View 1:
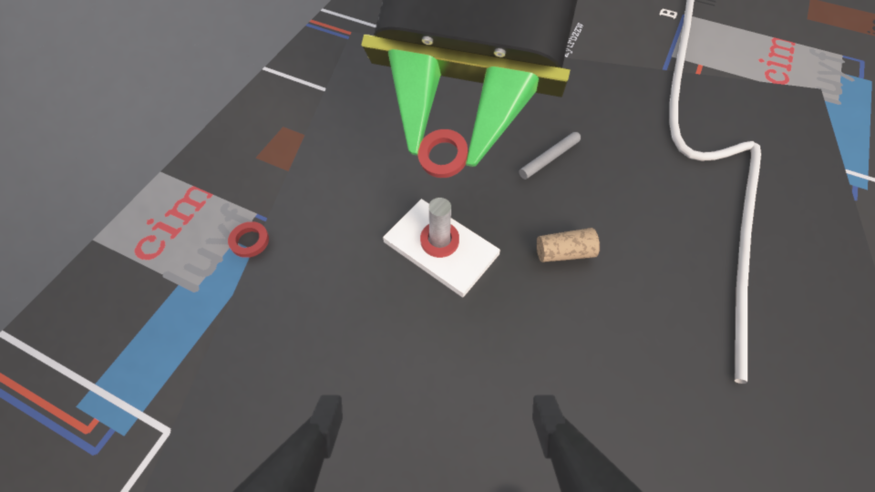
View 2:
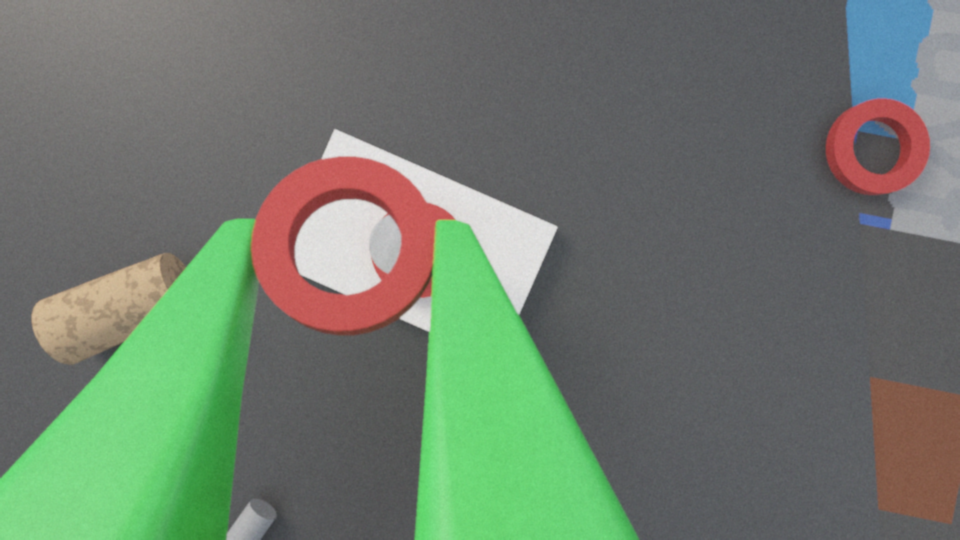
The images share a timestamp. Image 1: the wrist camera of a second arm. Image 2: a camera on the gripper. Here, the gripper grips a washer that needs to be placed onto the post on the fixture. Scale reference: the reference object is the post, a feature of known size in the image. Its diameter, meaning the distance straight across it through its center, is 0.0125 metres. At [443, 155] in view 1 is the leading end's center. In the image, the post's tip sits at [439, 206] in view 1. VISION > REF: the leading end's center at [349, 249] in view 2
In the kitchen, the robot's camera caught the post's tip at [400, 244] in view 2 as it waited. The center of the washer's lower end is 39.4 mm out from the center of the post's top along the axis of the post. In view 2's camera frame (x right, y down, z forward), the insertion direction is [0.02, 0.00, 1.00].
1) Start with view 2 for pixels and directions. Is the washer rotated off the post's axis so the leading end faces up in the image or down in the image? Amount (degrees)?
Down, 15°
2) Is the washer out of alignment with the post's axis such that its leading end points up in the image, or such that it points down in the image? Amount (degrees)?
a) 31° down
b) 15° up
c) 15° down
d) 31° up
c
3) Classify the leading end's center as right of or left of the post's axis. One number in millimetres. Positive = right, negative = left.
-1
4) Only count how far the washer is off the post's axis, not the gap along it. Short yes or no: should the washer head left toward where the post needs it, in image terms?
No
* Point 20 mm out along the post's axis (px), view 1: [439, 184]
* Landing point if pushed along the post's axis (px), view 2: [393, 256]
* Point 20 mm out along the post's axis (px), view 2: [382, 239]
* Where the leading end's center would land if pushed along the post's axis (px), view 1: [443, 203]
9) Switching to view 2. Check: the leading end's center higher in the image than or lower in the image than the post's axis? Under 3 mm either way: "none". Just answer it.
none
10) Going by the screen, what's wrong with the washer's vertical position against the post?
It's low
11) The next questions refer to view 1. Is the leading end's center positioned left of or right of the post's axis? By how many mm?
Right, 2 mm
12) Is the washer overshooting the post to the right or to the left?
right
